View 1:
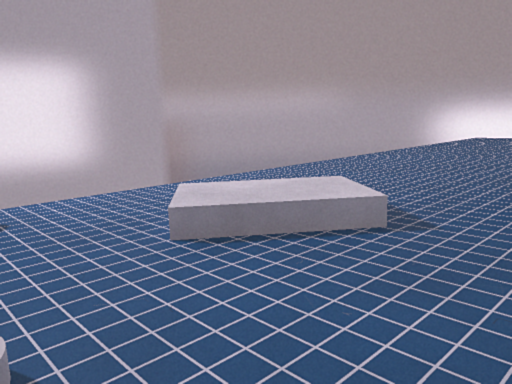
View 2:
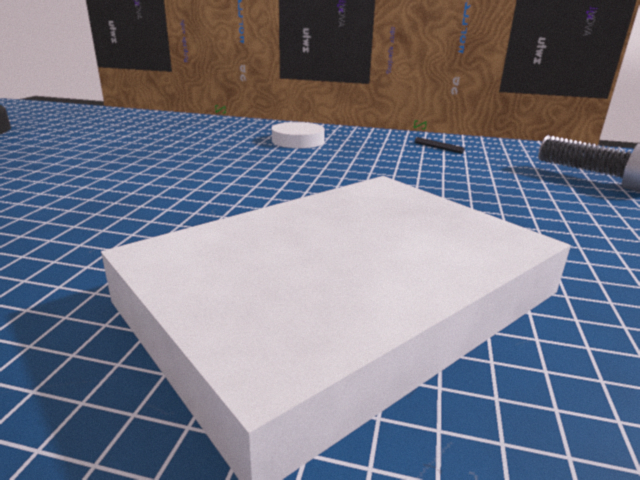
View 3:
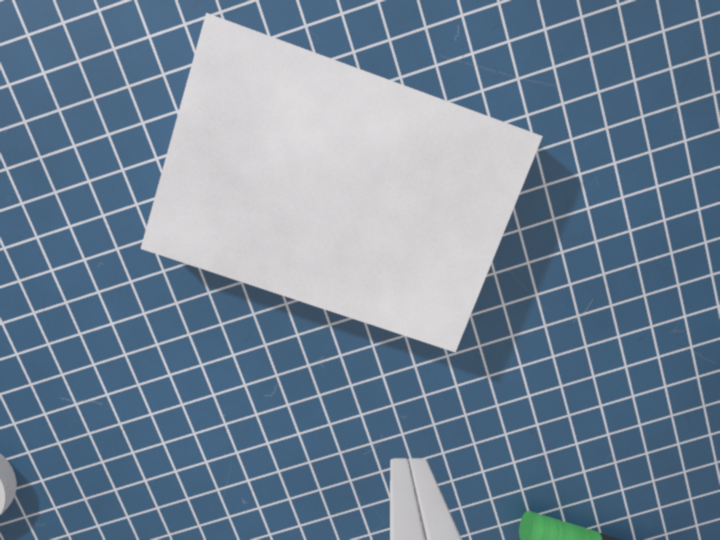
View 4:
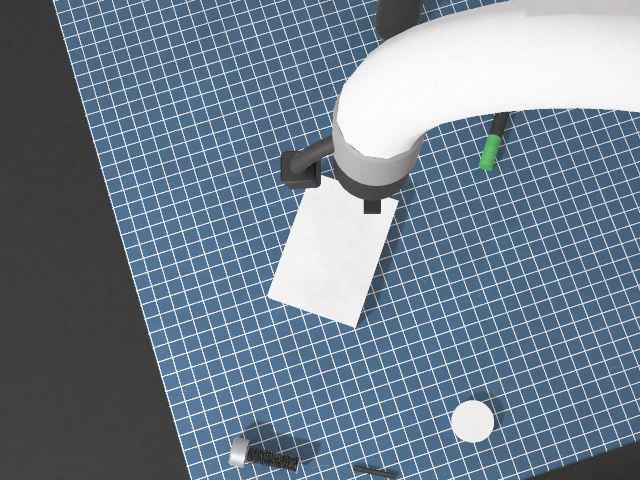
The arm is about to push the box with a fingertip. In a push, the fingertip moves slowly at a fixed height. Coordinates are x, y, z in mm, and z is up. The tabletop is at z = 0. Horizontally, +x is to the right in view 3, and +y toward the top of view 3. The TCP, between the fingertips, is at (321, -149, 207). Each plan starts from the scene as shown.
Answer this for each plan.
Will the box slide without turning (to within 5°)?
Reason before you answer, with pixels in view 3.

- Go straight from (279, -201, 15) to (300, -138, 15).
Center of mass: (339, 190)
Path: (283, 358) to (326, 231)
The line of the push goes through the center of mass.
That leaves almost no lever to turn it.
Answer: Yes.

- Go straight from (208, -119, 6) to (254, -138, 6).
Center of mass: (339, 190)
Path: (130, 188) to (230, 228)
Looking along the push, its line passes 37 mm right of the center of mass.
Pushing on the right turns it counterclockwise.
Answer: No.

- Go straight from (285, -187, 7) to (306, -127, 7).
Center of mass: (339, 190)
Path: (296, 324) to (338, 204)
Looking along the push, its line passes 2 mm right of the center of mass.
That leaves almost no lever to turn it.
Answer: Yes.
